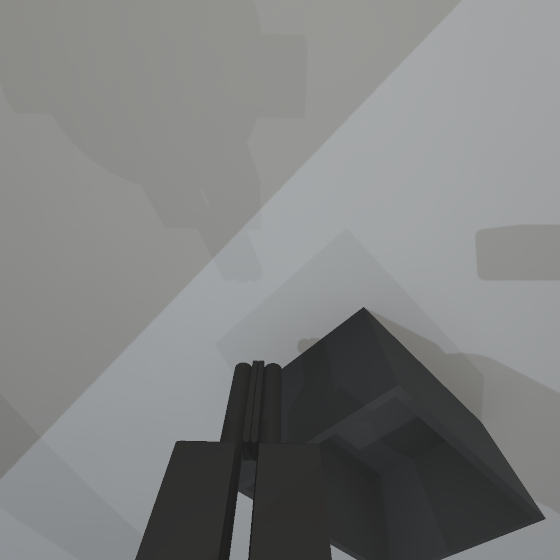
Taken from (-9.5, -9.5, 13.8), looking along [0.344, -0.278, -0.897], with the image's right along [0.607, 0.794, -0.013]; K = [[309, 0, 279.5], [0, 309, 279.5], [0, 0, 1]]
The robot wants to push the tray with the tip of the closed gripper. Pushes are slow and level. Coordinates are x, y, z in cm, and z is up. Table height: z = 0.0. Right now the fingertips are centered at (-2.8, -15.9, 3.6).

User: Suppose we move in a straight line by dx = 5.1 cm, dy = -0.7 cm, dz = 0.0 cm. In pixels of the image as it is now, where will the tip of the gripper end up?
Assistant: (313, 439)

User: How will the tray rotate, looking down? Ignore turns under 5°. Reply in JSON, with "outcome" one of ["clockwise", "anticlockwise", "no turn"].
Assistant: {"outcome": "anticlockwise"}

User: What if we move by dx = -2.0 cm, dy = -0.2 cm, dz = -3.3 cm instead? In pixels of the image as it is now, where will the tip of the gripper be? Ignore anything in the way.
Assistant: (235, 299)

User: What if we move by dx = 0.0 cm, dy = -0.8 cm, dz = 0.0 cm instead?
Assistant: (244, 377)

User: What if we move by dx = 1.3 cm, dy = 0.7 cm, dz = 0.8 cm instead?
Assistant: (291, 395)
